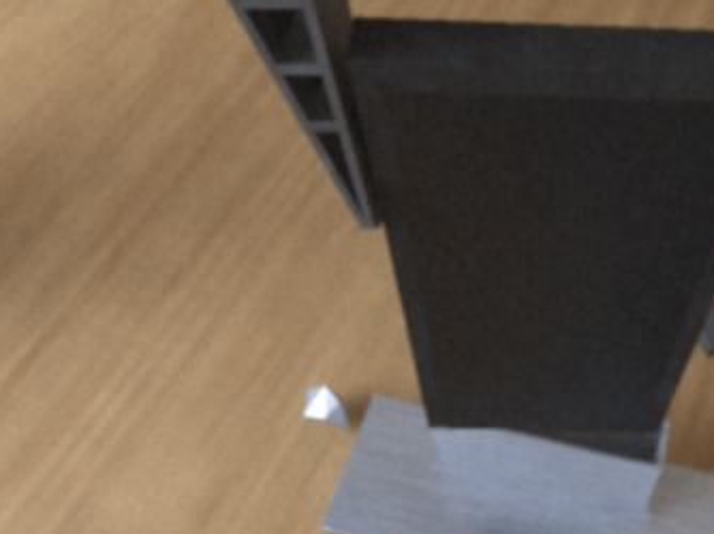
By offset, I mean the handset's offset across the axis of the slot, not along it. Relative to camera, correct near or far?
Far

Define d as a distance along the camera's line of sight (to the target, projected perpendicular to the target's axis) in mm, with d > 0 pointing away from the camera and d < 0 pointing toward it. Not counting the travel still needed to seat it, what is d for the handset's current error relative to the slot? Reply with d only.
-6

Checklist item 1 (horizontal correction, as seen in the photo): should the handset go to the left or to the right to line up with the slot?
Right

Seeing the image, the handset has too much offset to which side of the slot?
The left

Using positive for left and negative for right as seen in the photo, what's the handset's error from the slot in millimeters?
+2 mm

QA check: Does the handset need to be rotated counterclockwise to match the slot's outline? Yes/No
No

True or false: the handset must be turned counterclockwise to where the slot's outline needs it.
False
